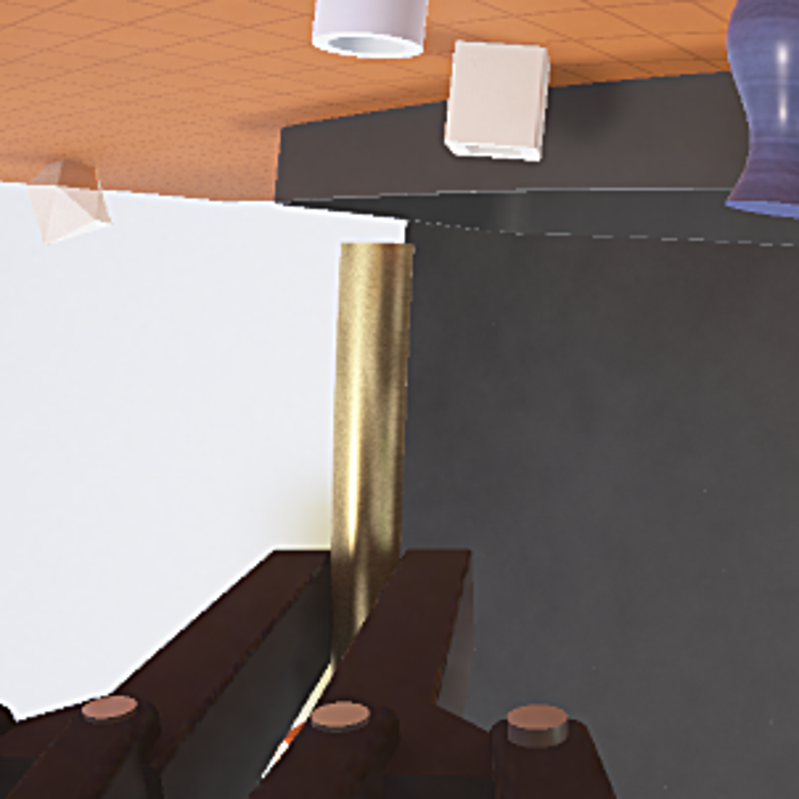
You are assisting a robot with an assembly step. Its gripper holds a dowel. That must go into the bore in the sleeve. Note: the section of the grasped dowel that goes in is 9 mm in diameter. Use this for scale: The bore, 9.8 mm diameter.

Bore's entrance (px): [367, 45]
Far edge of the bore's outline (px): [366, 54]
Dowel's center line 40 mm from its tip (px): [365, 564]
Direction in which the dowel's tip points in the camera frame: [0.07, -0.97, -0.24]
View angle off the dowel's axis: 88.0°
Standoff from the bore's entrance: 25 mm
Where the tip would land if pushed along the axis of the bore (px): [397, 46]
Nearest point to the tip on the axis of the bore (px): [346, 241]

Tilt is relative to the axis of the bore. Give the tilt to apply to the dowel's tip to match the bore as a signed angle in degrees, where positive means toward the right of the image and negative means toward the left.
+2.1°

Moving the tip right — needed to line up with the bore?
No

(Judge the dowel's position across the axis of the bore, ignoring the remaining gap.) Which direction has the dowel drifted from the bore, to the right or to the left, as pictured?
It has drifted to the right.

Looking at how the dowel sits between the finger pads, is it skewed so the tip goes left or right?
Right
